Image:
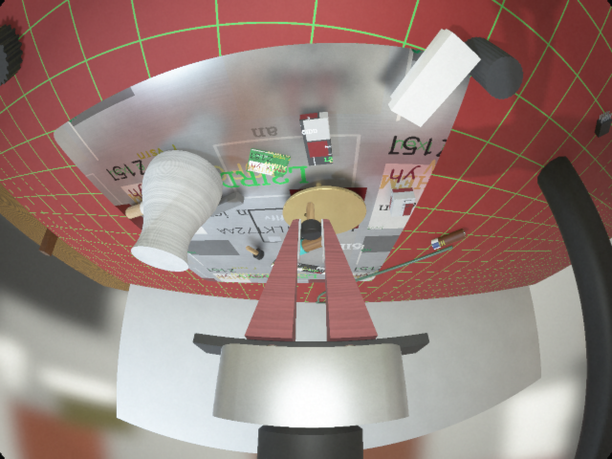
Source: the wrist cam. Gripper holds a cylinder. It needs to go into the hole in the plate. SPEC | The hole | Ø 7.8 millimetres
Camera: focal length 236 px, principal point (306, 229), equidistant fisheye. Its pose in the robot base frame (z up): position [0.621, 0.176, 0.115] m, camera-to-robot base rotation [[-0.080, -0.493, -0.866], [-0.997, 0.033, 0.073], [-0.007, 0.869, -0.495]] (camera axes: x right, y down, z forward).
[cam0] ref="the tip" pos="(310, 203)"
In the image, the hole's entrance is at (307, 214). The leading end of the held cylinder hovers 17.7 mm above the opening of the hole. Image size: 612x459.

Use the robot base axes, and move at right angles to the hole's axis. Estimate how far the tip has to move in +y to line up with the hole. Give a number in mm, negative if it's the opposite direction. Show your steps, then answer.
Move right ≈ -1.9 mm, along [-0.07, -1.00, 0.00]
Move away from the camera ≈ 44.2 mm, along [-1.00, 0.07, 0.00]
y: -1.9 × -1.0 + 44.2 × 0.07 = 5.0 mm
Answer: 5.0
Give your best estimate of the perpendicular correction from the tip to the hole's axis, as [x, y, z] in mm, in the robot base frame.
[-44.0, 5.0, 0.0]
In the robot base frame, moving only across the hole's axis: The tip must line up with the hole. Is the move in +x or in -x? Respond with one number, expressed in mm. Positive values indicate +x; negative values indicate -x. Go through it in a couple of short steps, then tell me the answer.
Move right ≈ -1.9 mm, along [-0.07, -1.00, 0.00]
Move away from the camera ≈ 44.2 mm, along [-1.00, 0.07, 0.00]
x: -1.9 × -0.07 + 44.2 × -1.0 = -44.1 mm
Answer: -44.1
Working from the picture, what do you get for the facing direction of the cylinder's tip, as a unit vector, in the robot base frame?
[-0.10, 0.03, -0.99]
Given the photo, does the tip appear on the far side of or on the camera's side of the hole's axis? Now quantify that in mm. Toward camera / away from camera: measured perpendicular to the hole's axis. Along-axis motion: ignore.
44.2 mm to the camera's side
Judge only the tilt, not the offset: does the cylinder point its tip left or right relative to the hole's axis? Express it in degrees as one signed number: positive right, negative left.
-2
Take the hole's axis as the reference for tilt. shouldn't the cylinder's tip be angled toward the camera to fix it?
yes
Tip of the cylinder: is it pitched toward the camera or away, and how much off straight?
Away, 6°
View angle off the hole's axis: 57 deg
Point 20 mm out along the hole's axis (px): (307, 232)
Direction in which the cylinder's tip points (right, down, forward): [-0.02, -0.81, 0.58]
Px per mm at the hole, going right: 1.0
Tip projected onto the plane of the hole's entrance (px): (309, 185)
